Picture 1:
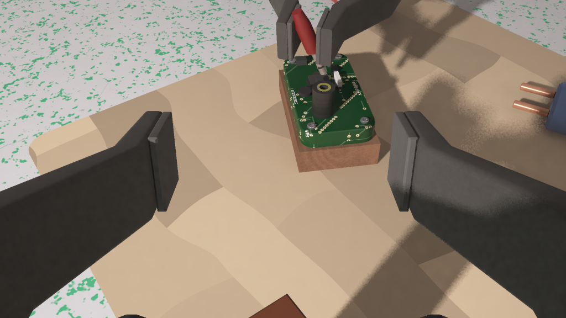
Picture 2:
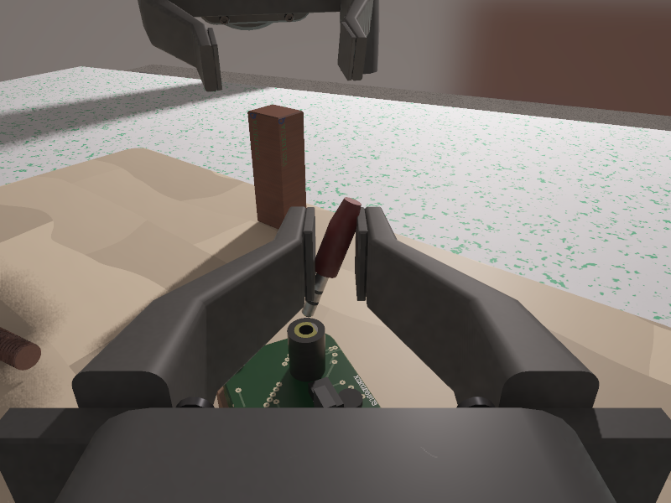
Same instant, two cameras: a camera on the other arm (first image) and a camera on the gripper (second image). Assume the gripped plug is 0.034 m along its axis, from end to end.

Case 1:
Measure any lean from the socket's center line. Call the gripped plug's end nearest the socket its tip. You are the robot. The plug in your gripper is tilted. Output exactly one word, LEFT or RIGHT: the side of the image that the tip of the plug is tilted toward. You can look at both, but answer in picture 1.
RIGHT
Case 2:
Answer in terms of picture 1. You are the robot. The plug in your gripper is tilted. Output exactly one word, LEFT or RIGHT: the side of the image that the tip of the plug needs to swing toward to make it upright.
LEFT
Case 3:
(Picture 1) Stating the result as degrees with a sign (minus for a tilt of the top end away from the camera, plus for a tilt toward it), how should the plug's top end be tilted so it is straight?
-4°
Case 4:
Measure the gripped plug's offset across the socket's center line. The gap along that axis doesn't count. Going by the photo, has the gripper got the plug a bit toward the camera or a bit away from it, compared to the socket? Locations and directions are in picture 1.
A bit away from the camera, 1.5 mm.
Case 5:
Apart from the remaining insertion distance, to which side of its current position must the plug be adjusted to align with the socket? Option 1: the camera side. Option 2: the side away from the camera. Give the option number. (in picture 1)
1
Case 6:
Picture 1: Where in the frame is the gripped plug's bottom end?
(324, 73)
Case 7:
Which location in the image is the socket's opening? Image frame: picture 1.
(323, 87)
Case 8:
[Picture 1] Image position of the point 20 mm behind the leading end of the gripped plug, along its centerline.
(308, 38)
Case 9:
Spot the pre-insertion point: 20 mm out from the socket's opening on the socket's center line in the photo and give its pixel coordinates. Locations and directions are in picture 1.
(325, 50)
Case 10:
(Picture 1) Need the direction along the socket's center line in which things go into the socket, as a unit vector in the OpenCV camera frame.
[0.01, 0.72, 0.69]
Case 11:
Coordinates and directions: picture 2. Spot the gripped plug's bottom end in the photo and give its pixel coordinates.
(306, 314)
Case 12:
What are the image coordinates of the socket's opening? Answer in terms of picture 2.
(306, 329)
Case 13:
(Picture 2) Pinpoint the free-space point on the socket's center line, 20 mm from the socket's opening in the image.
(303, 271)
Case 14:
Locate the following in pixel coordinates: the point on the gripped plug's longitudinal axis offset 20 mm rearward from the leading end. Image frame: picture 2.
(332, 251)
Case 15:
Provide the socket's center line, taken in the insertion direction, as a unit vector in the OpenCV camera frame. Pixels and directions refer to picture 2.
[0.00, 0.85, 0.52]
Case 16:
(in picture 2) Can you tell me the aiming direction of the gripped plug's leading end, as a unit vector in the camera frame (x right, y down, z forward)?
[-0.35, 0.86, 0.36]
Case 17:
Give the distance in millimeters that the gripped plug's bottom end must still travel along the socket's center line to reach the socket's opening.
6.7 mm
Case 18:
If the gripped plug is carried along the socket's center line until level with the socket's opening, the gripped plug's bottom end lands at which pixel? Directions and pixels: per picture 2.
(307, 333)
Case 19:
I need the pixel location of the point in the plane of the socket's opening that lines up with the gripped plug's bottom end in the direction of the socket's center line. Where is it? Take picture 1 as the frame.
(323, 85)
